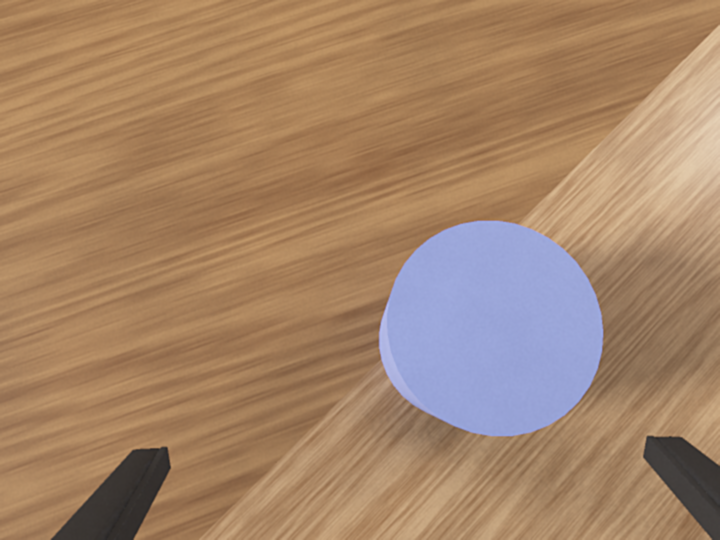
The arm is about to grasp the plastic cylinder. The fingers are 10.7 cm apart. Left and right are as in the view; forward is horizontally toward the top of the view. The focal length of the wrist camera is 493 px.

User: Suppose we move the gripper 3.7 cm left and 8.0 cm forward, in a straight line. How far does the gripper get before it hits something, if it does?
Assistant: About 2.5 cm
